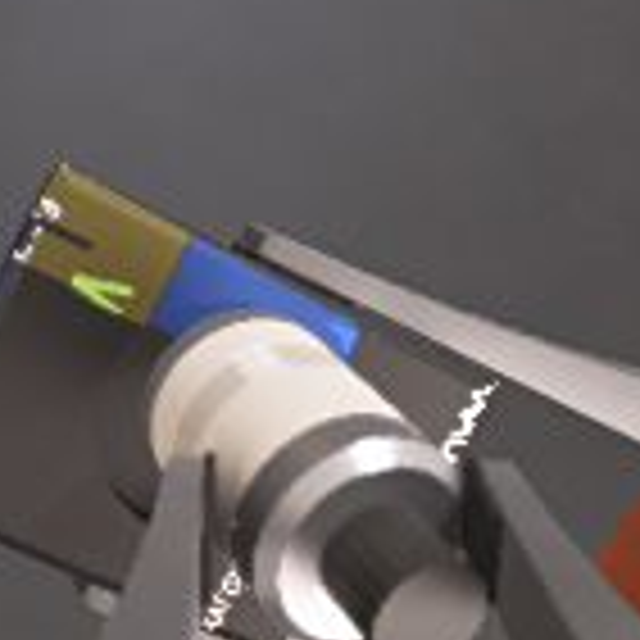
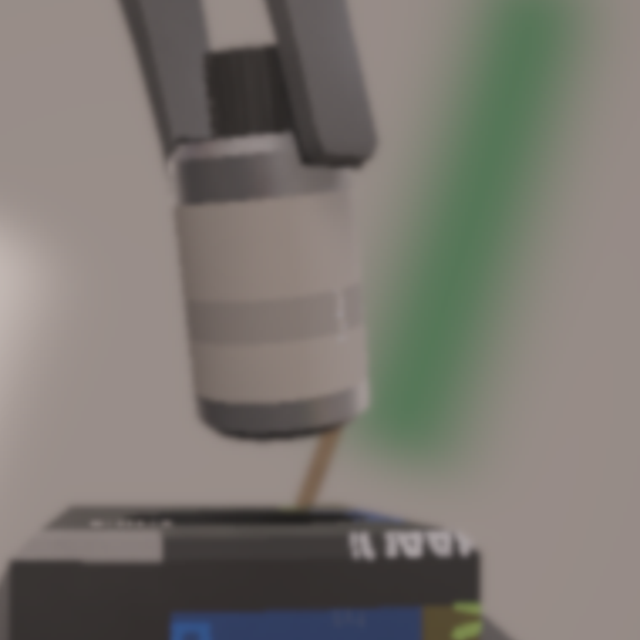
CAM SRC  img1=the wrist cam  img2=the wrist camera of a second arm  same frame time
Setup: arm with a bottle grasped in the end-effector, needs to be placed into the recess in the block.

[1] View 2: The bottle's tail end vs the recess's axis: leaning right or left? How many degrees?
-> left, 5°
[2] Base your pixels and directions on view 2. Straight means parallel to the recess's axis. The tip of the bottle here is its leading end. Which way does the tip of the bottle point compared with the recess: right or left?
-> Right
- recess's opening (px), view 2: x=245, y=517
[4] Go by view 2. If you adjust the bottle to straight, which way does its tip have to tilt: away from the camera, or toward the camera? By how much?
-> Toward the camera, 17 degrees
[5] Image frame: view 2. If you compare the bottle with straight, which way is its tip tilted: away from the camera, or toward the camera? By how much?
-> Away from the camera, 17 degrees
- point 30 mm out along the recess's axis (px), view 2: x=244, y=300
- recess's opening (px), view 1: x=219, y=425
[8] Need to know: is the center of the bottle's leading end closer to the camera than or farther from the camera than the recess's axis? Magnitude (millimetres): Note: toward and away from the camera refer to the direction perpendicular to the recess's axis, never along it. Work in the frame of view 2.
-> farther, 4.8 mm
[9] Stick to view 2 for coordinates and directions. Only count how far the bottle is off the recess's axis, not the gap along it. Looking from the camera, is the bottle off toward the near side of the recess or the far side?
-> Far side
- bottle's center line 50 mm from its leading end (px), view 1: x=421, y=609
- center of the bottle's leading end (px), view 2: x=283, y=420
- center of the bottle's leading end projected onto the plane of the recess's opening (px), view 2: x=283, y=515
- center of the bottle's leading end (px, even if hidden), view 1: x=230, y=394
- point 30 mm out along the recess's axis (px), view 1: x=263, y=484
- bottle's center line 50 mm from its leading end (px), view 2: x=247, y=64
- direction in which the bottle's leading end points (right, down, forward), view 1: [-0.38, -0.29, 0.88]
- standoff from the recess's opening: 13.4 mm
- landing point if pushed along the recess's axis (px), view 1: x=213, y=374
